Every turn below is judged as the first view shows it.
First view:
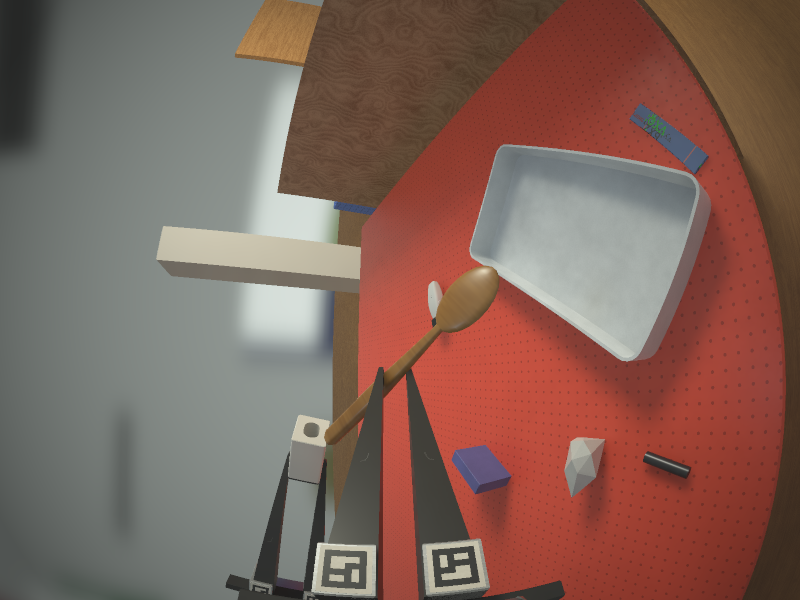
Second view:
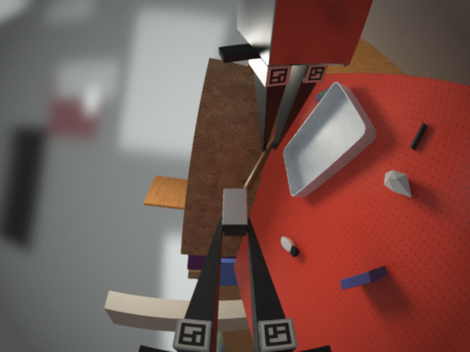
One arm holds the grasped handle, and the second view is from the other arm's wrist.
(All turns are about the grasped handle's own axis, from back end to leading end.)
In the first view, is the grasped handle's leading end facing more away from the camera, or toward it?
away

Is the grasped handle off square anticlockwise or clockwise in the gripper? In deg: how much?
anticlockwise, 34.3°
